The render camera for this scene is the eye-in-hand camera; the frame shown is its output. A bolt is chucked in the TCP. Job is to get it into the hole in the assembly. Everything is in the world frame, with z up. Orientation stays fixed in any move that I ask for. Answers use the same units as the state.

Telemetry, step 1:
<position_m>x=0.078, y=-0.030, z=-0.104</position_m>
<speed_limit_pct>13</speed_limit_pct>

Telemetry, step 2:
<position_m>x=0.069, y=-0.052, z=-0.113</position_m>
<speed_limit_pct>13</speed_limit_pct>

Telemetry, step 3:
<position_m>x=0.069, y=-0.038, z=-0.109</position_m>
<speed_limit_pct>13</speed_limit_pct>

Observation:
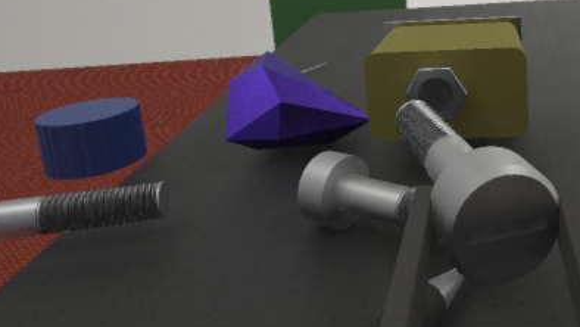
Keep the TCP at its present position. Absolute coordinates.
x=0.069, y=-0.038, z=-0.109
